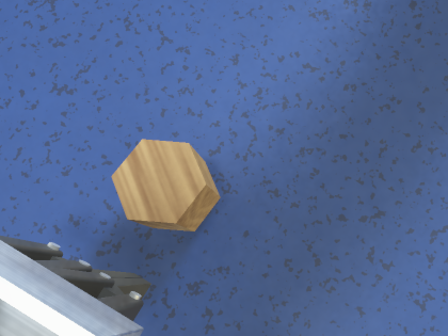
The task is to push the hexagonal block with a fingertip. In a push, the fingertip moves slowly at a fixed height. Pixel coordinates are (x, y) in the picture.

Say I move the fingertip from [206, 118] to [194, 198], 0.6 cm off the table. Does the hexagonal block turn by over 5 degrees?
Yes.

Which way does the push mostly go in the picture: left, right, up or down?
down
